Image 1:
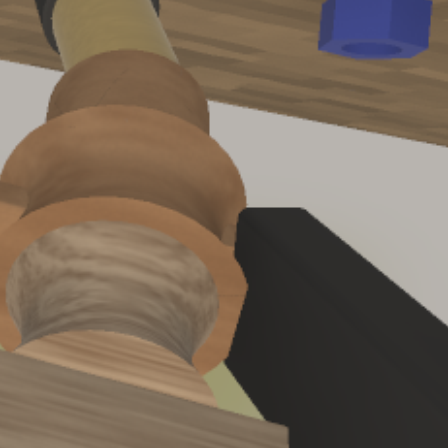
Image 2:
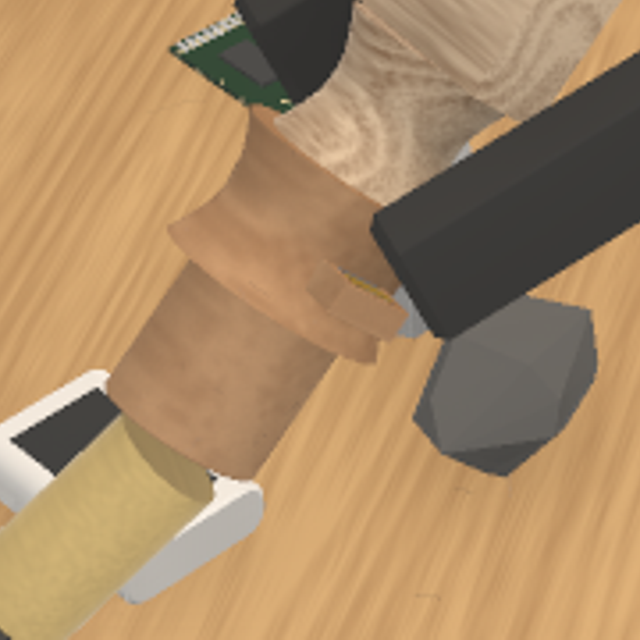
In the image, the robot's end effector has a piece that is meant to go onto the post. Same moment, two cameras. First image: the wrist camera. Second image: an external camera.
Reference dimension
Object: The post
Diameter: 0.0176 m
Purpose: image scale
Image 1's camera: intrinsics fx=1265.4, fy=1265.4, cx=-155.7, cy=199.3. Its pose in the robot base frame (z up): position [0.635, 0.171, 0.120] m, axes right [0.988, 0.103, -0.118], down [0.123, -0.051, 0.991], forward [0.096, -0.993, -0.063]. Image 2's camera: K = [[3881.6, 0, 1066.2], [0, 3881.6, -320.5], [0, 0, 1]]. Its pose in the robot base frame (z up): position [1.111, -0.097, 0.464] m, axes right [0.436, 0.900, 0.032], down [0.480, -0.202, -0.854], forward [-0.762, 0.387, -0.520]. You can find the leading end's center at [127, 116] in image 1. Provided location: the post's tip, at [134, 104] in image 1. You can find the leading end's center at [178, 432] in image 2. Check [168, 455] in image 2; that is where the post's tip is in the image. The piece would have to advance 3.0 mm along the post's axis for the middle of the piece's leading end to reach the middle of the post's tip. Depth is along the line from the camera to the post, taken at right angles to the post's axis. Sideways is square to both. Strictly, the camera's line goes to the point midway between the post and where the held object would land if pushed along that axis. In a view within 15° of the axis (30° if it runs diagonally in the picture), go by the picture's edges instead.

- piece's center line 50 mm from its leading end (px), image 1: [106, 338]
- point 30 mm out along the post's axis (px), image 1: [176, 216]
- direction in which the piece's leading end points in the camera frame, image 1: [0.22, -0.61, 0.76]
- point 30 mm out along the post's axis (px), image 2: [323, 307]
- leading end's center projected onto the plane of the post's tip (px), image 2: [163, 446]
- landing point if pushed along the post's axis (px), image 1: [123, 106]

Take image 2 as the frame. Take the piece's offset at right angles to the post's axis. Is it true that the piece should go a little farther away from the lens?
No

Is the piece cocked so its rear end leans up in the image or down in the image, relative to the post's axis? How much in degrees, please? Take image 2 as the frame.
up, 12.3°

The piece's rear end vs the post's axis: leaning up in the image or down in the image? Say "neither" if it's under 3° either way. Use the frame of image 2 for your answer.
up

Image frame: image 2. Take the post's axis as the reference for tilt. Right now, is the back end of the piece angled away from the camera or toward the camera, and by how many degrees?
Away from the camera, 6.1 degrees

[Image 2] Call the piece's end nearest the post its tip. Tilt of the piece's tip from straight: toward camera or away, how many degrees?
Toward, 6.1°

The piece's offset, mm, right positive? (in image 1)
-1.7 mm

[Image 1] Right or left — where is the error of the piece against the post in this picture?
Left
